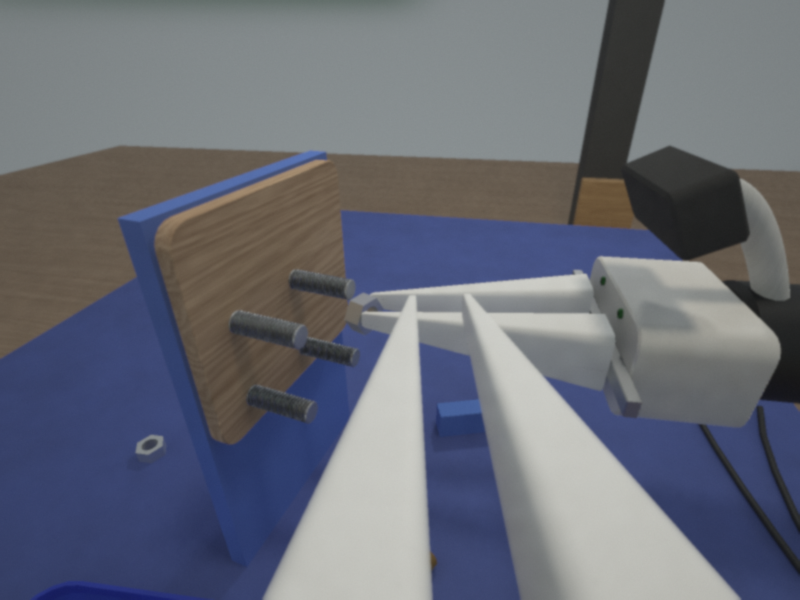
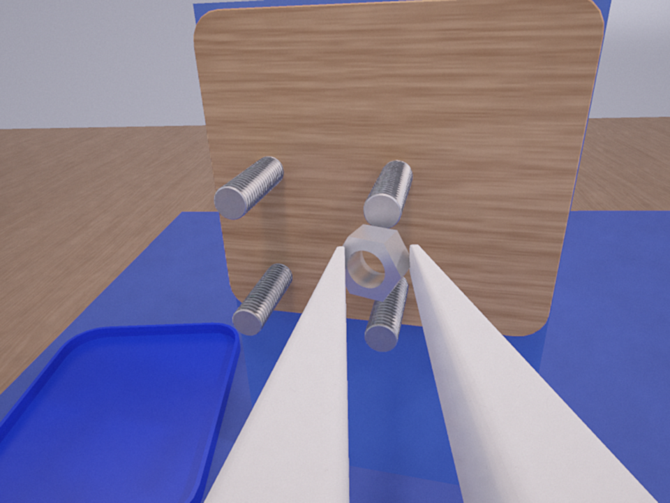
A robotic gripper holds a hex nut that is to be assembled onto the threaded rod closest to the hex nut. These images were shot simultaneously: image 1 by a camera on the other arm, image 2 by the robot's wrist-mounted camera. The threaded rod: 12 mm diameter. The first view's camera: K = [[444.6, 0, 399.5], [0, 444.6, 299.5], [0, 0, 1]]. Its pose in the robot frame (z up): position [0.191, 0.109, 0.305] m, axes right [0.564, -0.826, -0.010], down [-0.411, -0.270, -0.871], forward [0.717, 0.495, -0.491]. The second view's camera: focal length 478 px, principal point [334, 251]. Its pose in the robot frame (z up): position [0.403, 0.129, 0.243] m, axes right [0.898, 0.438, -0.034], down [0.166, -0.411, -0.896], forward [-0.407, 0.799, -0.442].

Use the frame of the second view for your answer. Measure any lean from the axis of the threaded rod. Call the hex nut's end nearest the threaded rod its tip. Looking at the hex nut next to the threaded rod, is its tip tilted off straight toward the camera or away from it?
Its tip is tilted off toward the camera.
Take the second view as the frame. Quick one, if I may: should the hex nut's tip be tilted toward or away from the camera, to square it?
Away
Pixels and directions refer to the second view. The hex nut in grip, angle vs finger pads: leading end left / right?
right
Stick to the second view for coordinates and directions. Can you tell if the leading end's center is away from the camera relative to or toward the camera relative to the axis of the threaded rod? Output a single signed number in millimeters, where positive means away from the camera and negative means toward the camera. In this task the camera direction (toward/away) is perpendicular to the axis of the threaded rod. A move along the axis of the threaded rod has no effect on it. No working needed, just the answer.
12.5
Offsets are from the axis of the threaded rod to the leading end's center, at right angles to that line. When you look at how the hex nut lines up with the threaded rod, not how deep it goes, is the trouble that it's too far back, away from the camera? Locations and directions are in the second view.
Yes
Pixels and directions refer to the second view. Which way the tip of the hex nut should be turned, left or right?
It should be turned to the left.
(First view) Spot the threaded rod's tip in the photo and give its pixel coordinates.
[351, 289]
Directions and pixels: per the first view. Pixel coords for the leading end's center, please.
[357, 311]
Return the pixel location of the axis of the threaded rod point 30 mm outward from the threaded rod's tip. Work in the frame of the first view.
[401, 299]
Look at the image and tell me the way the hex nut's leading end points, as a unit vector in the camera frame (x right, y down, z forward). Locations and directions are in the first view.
[-0.80, -0.29, 0.53]
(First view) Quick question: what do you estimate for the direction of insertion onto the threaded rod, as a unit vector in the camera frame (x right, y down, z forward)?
[-0.93, -0.18, 0.33]
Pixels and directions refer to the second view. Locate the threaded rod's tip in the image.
[381, 212]
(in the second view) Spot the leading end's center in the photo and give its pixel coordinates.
[380, 255]
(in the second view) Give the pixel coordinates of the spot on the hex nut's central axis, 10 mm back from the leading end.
[366, 269]
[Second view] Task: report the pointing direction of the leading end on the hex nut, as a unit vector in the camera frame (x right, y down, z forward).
[0.48, -0.40, 0.78]
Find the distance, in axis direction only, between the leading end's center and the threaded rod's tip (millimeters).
3.0 mm
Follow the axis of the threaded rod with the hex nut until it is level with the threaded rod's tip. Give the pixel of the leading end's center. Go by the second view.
[381, 251]
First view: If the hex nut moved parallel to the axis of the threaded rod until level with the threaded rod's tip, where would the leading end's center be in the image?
[352, 310]
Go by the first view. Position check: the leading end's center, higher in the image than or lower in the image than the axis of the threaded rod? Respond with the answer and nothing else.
lower
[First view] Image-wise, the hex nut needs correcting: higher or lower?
Higher
